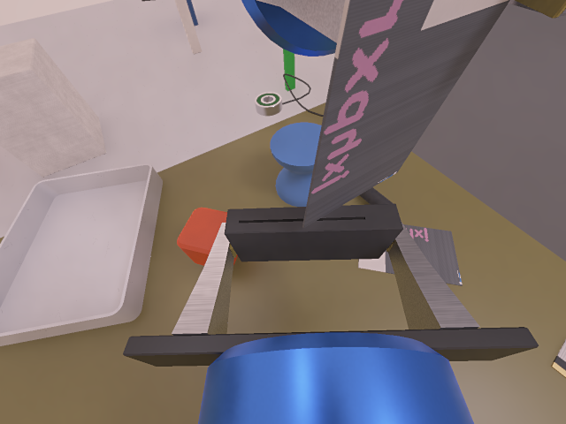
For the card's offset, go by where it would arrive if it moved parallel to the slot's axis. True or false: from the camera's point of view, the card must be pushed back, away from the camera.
False
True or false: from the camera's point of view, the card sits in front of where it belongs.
False
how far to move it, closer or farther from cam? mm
closer, 14.1 mm
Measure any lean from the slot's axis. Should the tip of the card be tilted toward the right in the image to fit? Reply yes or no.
yes
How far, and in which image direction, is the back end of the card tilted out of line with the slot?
4° to the right
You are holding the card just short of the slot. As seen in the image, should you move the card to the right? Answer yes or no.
No
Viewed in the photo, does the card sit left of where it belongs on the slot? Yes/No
No
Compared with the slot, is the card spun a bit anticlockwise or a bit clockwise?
anticlockwise
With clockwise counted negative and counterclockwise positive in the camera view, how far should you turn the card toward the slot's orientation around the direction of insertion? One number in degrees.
-33°
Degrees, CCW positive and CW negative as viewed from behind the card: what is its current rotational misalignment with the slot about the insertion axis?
33°
